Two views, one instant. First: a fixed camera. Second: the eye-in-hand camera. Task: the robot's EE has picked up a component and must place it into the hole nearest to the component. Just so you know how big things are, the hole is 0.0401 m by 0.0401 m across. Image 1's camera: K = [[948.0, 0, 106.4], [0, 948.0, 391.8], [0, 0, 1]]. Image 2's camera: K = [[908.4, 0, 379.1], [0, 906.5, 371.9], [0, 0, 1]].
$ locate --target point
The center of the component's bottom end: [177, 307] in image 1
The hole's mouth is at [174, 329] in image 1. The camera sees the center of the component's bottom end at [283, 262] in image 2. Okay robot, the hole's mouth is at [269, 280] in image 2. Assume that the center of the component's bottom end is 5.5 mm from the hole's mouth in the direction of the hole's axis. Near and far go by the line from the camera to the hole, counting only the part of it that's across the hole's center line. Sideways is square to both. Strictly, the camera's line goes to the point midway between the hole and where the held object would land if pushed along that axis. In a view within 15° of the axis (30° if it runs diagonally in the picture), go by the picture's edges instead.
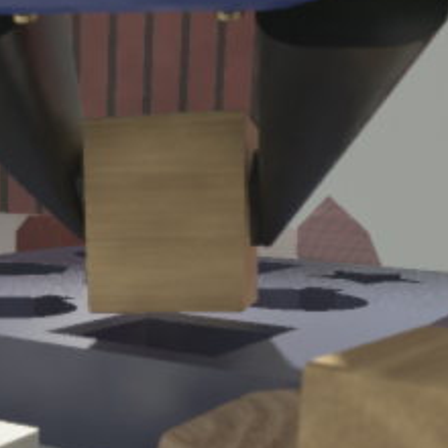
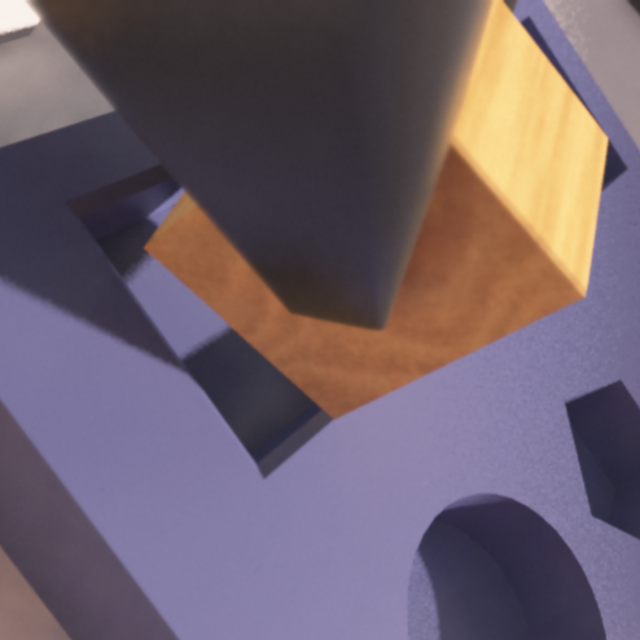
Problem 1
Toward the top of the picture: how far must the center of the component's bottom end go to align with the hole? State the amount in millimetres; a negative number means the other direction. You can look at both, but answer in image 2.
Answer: -0.8
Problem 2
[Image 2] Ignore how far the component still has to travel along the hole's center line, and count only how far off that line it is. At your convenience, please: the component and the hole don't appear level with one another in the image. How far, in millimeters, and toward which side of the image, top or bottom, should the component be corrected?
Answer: Toward the bottom, 0.8 mm
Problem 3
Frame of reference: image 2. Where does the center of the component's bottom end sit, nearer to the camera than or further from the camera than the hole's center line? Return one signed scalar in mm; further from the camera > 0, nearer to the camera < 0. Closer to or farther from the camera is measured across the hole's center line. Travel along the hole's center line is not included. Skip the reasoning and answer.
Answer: -0.8
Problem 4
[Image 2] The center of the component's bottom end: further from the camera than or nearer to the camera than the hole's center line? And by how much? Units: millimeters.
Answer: nearer, 0.8 mm
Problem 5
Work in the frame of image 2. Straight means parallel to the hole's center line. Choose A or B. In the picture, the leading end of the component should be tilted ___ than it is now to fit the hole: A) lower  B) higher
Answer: A
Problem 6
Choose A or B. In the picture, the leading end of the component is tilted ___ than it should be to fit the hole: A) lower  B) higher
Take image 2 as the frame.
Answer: B
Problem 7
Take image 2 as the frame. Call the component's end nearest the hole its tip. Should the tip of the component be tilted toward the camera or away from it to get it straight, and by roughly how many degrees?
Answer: Away from the camera, 4.9°
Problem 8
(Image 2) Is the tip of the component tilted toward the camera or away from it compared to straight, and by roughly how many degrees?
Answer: Toward the camera, 4.9°
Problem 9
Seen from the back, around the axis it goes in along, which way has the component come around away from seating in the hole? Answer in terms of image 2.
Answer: Counterclockwise
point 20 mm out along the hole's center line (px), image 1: [178, 244]
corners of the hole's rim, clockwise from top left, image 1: [55, 331], [147, 310], [288, 328], [209, 354]
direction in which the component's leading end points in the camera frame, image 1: [0.03, 0.99, 0.16]
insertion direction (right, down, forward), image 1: [-0.02, 0.97, 0.24]
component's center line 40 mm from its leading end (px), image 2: [504, 112]
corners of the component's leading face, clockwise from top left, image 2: [240, 119], [387, 271], [330, 416], [146, 250]
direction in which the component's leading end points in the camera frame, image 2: [-0.71, 0.36, 0.61]
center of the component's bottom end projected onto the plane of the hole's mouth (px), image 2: [262, 278]
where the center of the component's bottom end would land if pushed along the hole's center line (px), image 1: [176, 330]
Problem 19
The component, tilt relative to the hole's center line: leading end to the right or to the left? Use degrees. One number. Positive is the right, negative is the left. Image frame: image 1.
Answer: +3.1
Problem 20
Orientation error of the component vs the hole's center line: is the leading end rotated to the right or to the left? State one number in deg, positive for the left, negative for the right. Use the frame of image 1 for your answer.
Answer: -3.1
